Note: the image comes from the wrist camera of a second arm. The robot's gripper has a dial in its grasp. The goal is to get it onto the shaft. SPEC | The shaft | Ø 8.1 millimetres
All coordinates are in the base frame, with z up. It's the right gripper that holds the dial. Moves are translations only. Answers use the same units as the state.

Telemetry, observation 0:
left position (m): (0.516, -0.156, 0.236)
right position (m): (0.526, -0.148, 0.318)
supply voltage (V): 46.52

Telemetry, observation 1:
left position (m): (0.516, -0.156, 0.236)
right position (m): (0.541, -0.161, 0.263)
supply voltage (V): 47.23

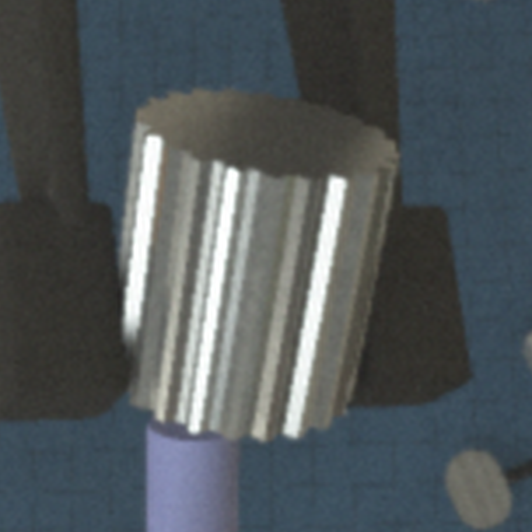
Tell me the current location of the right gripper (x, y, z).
(0.541, -0.161, 0.263)

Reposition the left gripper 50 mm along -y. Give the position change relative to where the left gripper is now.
(0.000, -0.050, 0.000)

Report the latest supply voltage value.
47.23 V
